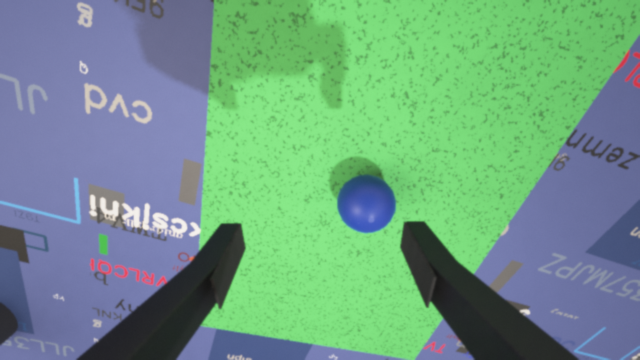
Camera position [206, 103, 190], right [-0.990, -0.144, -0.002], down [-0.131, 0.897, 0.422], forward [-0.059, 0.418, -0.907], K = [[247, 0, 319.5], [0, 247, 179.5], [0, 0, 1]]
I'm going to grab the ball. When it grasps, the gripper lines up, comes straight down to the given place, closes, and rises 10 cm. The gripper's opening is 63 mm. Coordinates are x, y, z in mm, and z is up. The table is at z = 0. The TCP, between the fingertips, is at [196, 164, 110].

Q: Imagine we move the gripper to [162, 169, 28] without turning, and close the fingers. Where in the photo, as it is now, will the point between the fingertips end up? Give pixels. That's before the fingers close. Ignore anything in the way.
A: [368, 175]

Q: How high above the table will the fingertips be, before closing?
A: 28 mm

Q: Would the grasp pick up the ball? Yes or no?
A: No

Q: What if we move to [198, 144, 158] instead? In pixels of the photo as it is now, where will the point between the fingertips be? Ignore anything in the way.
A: [330, 310]

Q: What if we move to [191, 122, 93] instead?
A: [351, 125]

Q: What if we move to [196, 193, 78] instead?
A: [314, 242]

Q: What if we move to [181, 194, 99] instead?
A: [342, 275]

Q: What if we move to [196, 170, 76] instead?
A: [320, 205]

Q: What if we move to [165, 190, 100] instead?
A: [376, 273]

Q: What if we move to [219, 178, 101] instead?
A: [267, 243]
